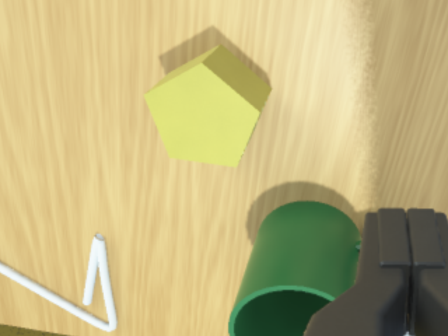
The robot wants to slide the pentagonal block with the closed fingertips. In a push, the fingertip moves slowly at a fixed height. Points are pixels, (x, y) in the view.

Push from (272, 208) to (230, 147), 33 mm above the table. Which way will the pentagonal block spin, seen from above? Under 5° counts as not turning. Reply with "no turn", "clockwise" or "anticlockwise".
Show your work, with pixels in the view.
In the view, it goes mostly up.
The center of mass is at (212, 107). Projected to the push's height, it's at (206, 116).
The push's line passes through the center of mass.
Pushing up, through the center of mass, slides it with almost no turn.
Answer: no turn
